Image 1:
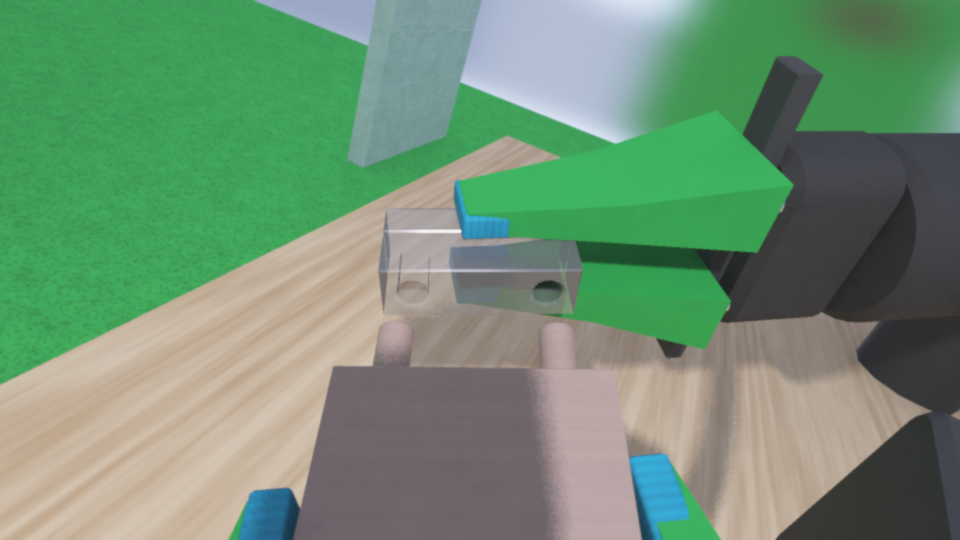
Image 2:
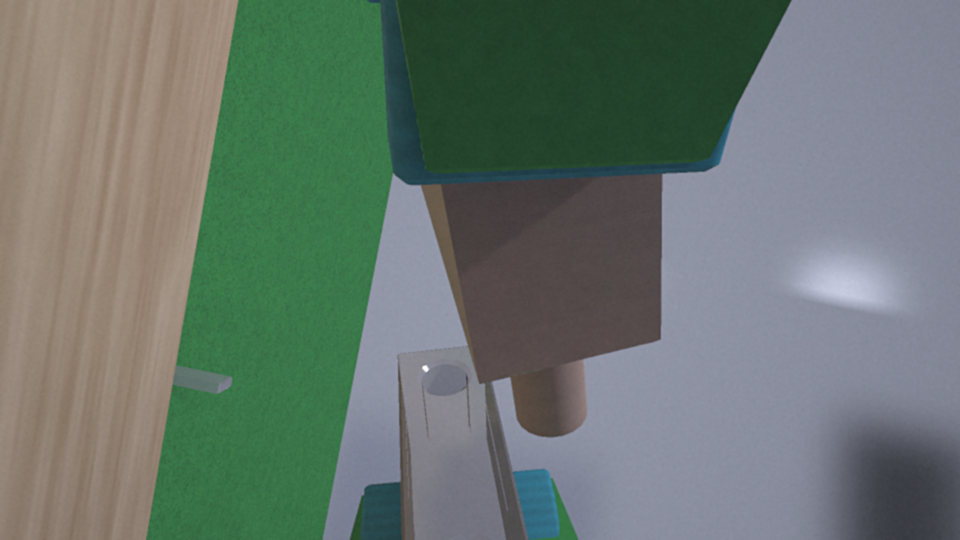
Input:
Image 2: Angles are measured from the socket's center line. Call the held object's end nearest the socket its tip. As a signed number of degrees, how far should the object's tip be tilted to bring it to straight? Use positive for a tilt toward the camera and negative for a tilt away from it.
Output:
-3°
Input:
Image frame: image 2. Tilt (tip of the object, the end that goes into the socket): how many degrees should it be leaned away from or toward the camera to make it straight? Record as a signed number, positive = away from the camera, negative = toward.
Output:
3°
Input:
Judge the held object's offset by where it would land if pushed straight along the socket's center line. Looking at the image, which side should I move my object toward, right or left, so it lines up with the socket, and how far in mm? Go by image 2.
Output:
Left, 8 mm
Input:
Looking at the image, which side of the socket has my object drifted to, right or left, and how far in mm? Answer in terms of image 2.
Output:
Right, 8 mm
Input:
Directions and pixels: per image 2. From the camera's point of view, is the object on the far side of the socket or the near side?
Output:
The far side
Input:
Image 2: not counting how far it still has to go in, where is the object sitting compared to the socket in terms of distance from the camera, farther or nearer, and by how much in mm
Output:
farther, 3 mm
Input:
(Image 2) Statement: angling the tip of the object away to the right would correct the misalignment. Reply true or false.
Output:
false
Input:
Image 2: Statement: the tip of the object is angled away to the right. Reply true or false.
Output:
true
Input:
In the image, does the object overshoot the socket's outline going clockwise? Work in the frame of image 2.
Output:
No.
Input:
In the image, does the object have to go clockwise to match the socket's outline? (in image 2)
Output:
Yes.
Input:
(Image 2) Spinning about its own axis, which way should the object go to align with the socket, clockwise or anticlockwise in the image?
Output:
It should go clockwise.
